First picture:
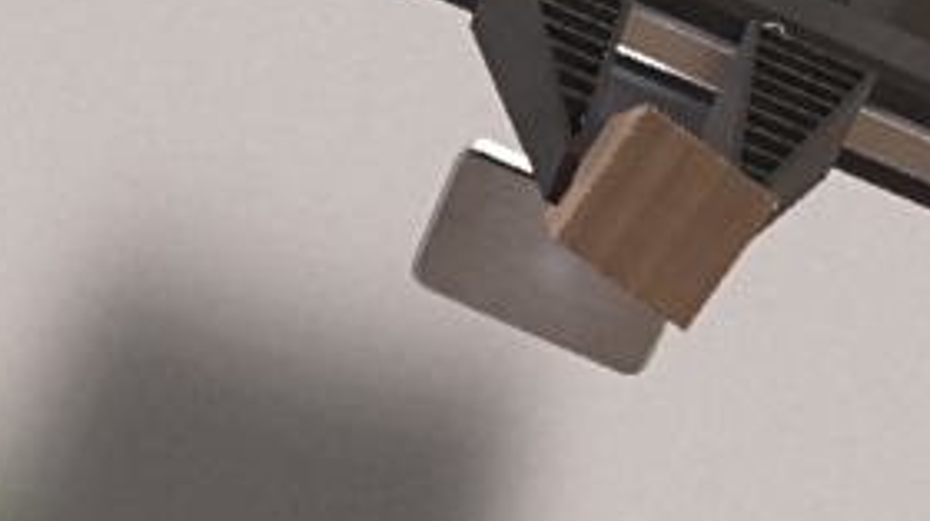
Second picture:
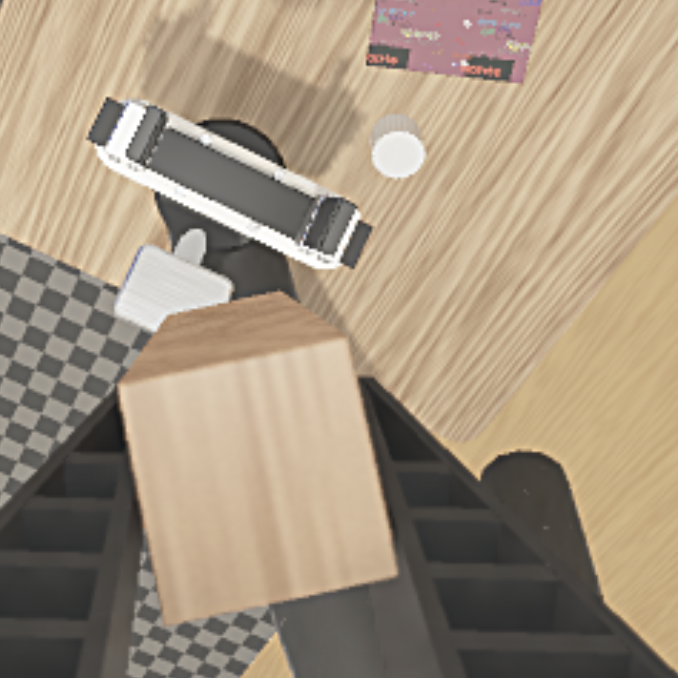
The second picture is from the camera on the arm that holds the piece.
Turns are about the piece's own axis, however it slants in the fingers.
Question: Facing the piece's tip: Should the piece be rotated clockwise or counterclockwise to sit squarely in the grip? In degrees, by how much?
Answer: counterclockwise, 13 deg

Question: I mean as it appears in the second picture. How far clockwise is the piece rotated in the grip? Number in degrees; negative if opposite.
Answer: -13

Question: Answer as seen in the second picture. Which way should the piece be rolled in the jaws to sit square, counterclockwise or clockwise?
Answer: clockwise
